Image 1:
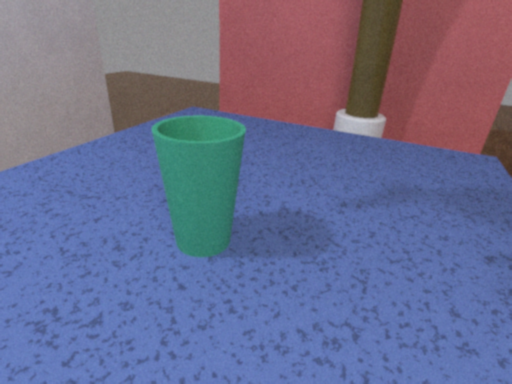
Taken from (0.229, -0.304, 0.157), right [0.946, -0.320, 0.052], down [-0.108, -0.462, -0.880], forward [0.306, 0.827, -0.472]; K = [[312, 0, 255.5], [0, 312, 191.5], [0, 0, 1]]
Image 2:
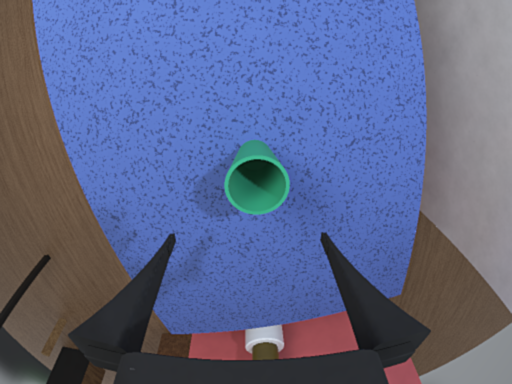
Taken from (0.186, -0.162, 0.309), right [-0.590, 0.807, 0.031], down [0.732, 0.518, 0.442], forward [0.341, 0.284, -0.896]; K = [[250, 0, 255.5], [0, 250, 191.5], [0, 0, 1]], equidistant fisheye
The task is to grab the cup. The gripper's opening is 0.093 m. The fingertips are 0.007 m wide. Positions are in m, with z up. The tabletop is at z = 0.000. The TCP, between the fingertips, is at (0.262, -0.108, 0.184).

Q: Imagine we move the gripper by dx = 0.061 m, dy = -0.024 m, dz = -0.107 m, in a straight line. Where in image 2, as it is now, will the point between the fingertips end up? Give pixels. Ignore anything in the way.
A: (196, 204)

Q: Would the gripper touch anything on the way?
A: Yes.

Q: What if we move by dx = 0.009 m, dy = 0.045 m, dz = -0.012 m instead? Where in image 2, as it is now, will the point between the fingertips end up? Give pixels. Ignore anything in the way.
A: (290, 263)

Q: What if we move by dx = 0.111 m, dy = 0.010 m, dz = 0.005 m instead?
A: (184, 326)
